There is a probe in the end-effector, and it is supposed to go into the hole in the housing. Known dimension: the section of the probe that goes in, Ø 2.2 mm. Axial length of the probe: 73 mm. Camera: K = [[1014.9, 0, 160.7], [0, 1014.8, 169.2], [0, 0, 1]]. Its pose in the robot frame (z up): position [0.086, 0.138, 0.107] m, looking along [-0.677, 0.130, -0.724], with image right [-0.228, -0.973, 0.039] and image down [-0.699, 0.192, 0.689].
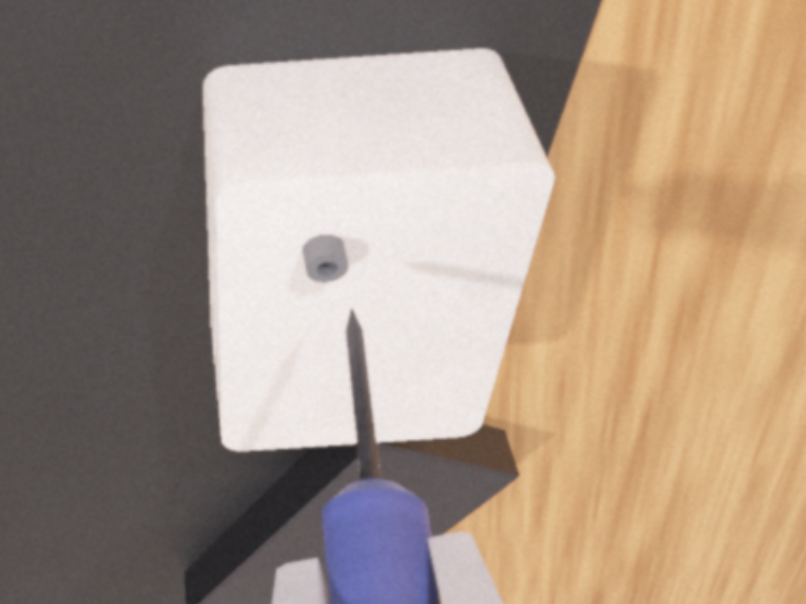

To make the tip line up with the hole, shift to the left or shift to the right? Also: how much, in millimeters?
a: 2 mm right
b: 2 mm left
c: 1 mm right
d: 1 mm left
b

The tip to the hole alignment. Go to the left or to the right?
Left

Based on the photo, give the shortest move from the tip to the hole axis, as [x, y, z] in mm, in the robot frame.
[1.8, 1.9, 0.0]

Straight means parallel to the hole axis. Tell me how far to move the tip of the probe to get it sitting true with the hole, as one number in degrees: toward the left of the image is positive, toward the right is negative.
4.9°

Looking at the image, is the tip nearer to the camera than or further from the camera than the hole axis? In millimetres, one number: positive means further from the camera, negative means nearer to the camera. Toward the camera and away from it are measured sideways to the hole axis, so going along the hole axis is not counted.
2

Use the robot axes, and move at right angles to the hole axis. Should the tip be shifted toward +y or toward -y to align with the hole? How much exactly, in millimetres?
+y, 2 mm
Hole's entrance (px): [327, 269]
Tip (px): [351, 308]
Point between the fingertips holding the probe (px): [376, 563]
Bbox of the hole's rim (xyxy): [316, 261, 338, 276]
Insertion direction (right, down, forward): [-0.04, -0.69, 0.72]
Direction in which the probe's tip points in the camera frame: [0.04, -0.71, 0.70]
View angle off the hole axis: 50.3 degrees
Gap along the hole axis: 5 mm
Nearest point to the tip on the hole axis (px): [334, 302]
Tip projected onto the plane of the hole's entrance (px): [344, 275]
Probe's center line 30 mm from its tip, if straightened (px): [404, 546]
